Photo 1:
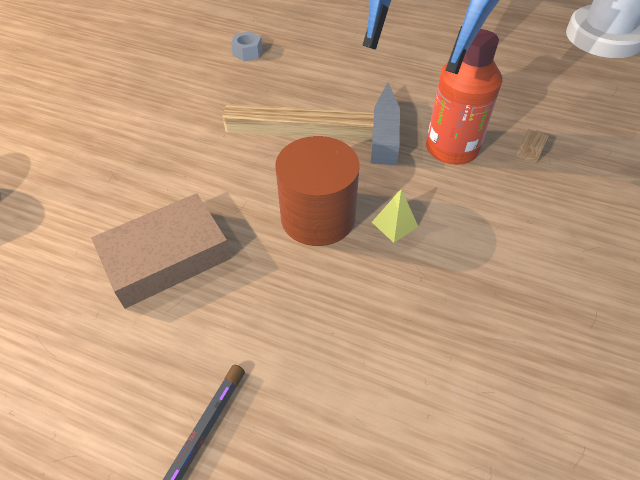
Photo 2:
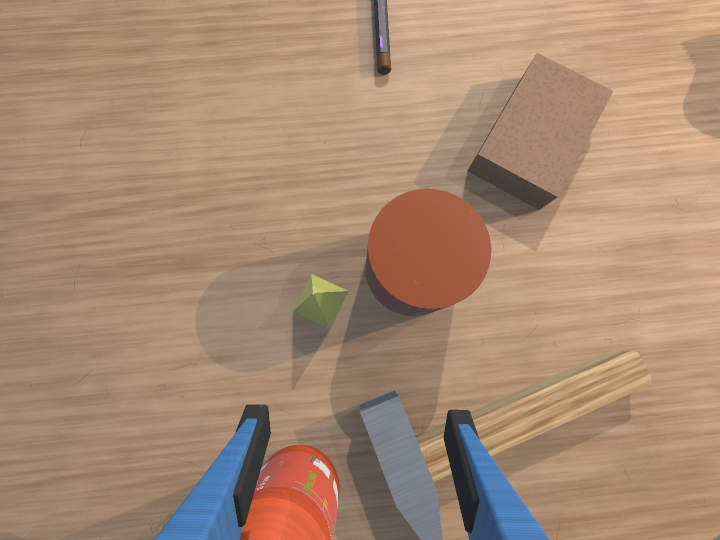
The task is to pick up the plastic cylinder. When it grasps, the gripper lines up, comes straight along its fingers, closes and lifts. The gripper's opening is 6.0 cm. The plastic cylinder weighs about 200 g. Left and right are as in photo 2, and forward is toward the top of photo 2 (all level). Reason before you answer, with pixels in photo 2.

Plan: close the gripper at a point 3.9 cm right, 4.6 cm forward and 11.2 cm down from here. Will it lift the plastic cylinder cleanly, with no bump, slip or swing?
Open fingertips: (371, 309) and (461, 312)
Their height above the table: 1.3 cm
Way in: clear.
The fingers overlap it by 1.2 cm from their tips.
They meet a corner or a slope.
That's too steep for friction to hold.
Answer: No
